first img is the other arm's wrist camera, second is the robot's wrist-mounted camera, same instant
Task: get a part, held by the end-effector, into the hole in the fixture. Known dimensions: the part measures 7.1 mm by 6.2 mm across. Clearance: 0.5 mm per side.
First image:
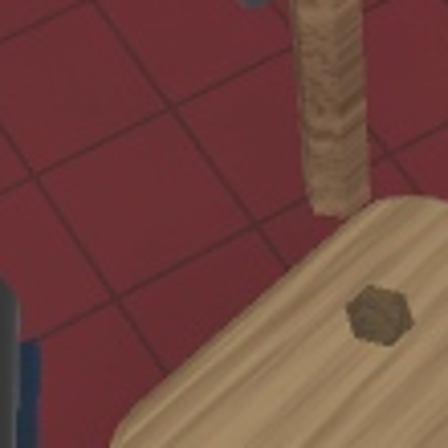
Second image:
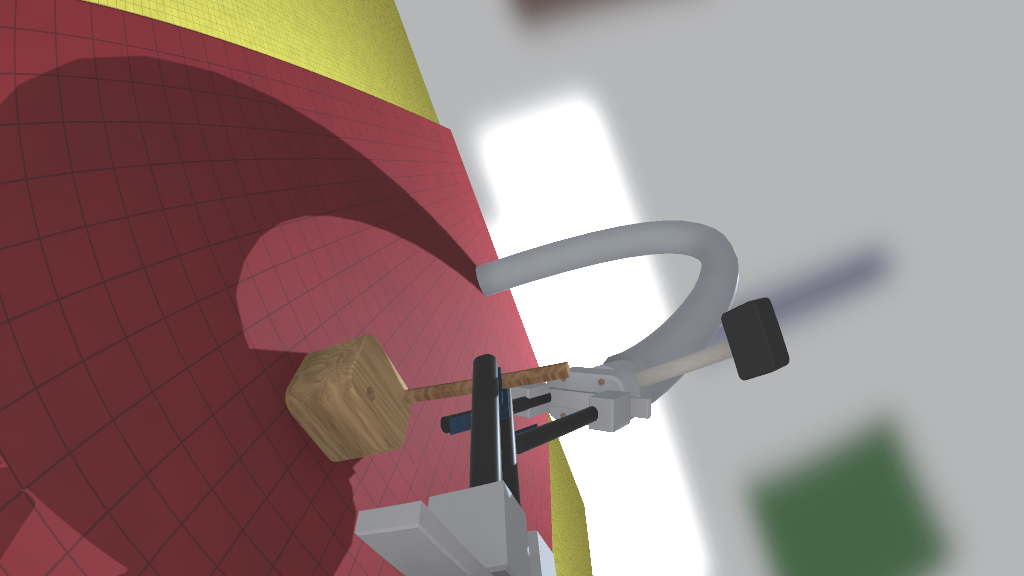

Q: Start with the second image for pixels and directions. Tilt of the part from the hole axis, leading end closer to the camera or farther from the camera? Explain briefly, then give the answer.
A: If it were straight, the part would be seen about 65° from end-on
It's seen about 56° from end-on
Its tail end leans 65 - 56 = 9° closer to the camera, so its leading end points farther from the camera
Answer: Farther
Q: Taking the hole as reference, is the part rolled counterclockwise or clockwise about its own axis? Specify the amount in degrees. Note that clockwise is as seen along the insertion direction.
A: 0 degrees
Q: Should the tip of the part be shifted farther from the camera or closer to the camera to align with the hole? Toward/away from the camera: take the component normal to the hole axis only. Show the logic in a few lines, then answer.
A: The second image: leading end at [406, 396], hole at [370, 393]
The first image: leading end at [337, 193], hole at [379, 315]
Let g be the gap along the axis, d the offset away from the second image's camera, and s the offset downward in the second image
s ≈ 6.0 mm
In the second image it looks 16.4 mm out along the axis: 0.87 g + 0.5 d - 0.01 s = 16.4
In the first image it looks 11.7 mm out along the axis: 0.47 g - 0.81 d - 0.34 s = 11.7
Solving: g = 21.5 mm, d = -4.5 mm
Answer: Farther
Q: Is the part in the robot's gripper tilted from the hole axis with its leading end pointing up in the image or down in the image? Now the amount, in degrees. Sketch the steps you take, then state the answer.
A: Leading end at [406, 396]
50 mm back along its center line: [501, 381]
If it were straight, that would be at [503, 368]
The difference has a component of 11.2 px down in the image
At about 2.24 px/mm, that's 11.2 / 2.24 = 5.0 mm
Its tail end leans asin(5.0 / 50) = 6° that way, so its leading end points up in the image
Answer: 6 degrees up
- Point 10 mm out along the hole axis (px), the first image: [389, 273]
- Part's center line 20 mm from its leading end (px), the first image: [329, 69]
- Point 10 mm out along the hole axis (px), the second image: [387, 389]
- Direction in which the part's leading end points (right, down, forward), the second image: [-0.93, 0.23, 0.29]
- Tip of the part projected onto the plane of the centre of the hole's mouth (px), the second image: [370, 406]
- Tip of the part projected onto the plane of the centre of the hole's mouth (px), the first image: [321, 288]
